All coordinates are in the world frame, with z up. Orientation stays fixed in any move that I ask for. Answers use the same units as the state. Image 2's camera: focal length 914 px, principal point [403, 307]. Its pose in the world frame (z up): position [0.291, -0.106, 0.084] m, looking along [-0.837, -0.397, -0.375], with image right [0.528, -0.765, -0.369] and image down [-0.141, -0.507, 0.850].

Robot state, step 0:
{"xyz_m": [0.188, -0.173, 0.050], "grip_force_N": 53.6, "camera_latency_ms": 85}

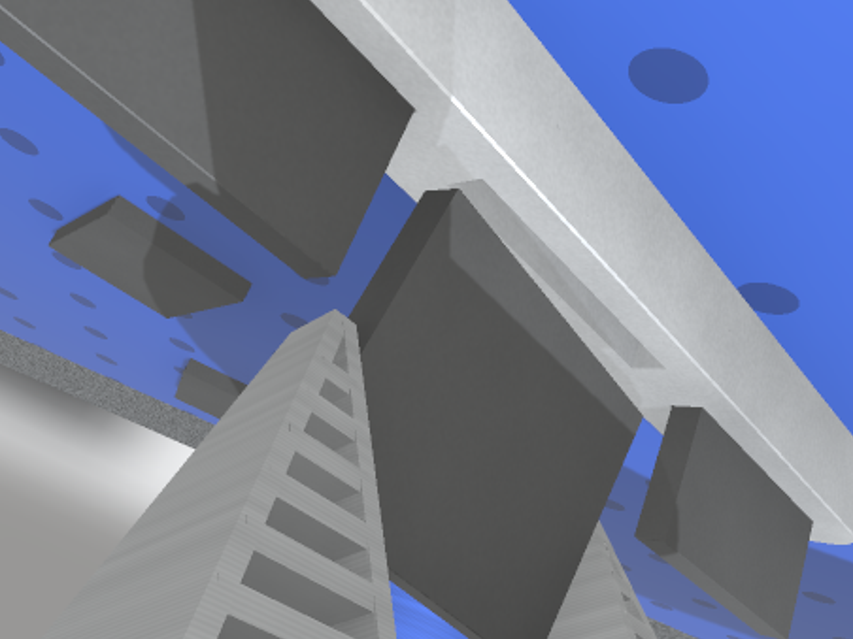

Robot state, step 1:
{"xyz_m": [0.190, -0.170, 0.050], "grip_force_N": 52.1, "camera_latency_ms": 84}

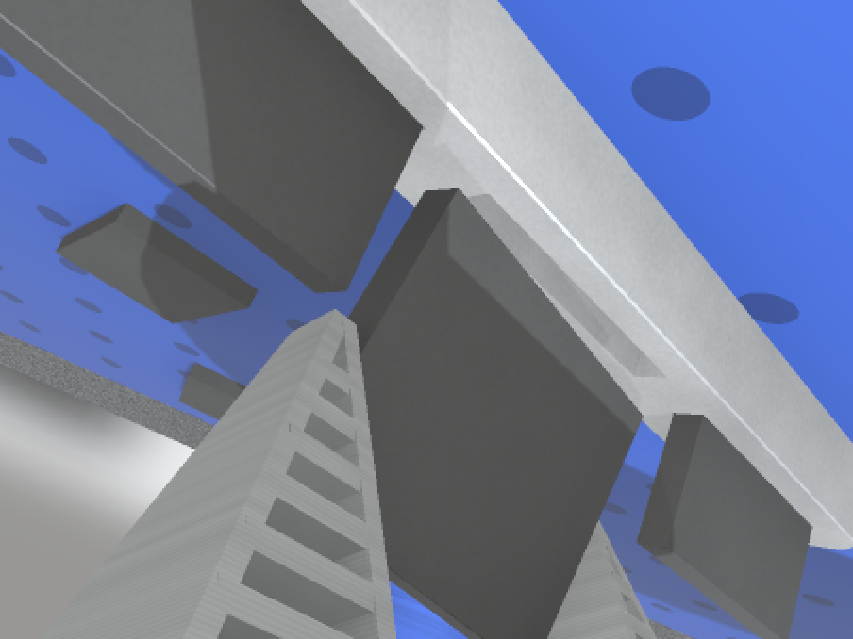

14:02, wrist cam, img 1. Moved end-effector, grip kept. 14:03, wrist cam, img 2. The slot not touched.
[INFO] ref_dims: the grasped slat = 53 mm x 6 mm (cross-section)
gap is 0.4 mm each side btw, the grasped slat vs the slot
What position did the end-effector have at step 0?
[0.188, -0.173, 0.050]
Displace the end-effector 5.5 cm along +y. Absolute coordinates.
[0.190, -0.115, 0.050]
